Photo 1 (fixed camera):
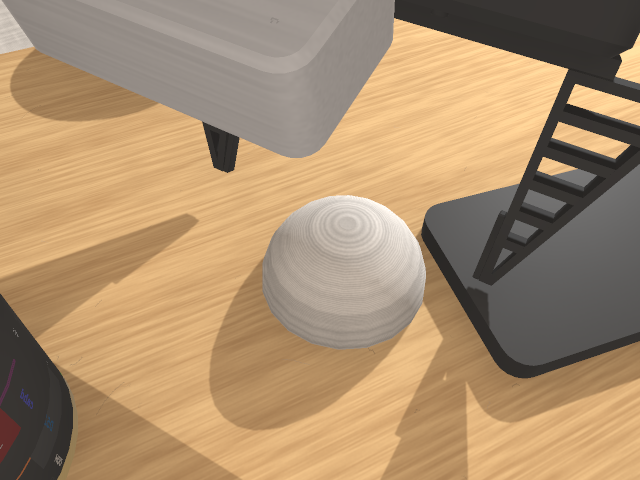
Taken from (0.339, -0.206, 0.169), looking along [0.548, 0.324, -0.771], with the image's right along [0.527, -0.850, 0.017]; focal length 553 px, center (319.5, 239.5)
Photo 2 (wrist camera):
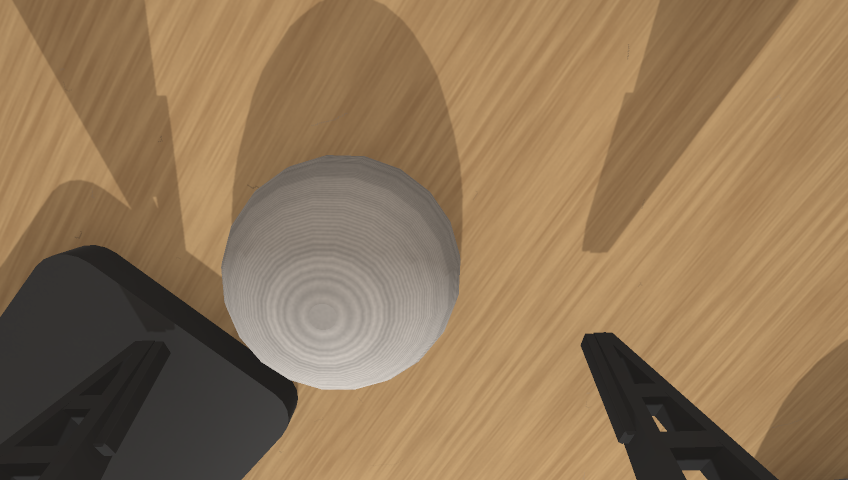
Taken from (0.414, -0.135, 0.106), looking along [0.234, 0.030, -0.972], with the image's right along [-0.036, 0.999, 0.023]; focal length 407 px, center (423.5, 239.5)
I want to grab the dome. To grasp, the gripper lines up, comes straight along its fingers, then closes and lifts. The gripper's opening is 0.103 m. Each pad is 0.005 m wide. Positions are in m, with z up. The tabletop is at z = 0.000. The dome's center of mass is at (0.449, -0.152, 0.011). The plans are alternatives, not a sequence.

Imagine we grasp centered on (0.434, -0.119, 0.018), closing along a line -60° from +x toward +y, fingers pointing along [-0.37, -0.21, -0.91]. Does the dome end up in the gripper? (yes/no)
no

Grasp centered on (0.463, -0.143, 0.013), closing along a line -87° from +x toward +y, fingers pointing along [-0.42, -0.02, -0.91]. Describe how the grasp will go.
It slips out of the fingers as they lift.
